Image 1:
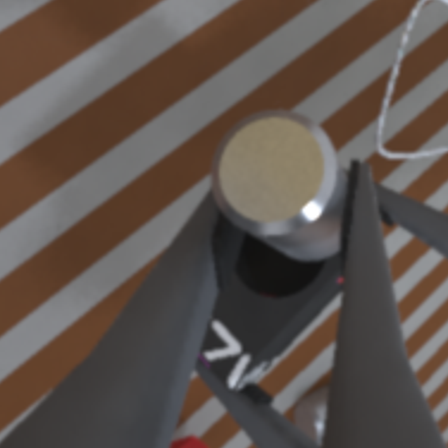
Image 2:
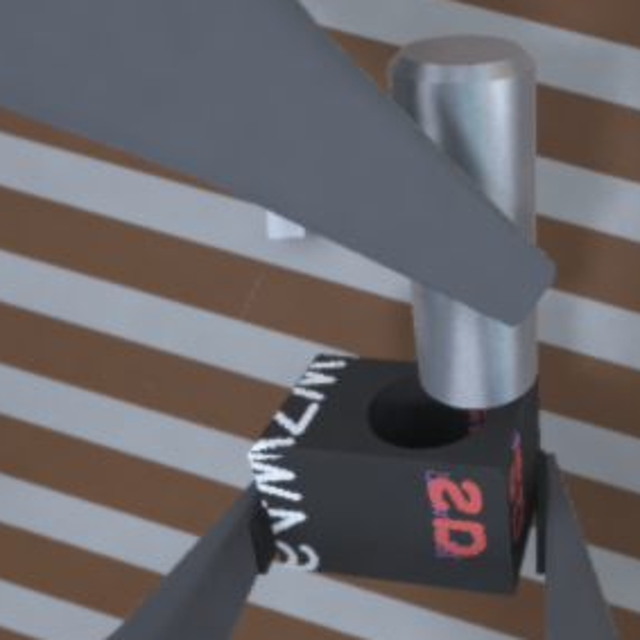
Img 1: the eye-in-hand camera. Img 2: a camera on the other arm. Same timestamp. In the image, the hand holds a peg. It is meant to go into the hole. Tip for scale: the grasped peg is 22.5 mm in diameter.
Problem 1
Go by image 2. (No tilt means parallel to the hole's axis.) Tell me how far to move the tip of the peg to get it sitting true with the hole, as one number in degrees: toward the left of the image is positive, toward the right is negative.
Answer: -2°

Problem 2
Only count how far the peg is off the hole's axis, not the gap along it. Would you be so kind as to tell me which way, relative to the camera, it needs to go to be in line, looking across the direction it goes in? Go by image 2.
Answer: Away from the camera
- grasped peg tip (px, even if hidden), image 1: (312, 214)
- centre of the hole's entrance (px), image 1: (279, 246)
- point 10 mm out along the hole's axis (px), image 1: (272, 243)
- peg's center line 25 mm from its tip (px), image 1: (299, 199)
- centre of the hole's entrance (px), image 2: (428, 407)
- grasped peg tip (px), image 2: (479, 379)
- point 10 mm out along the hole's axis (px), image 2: (423, 368)
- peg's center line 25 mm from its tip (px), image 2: (472, 266)
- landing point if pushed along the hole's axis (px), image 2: (482, 419)
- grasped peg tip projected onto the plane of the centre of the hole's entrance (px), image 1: (317, 218)
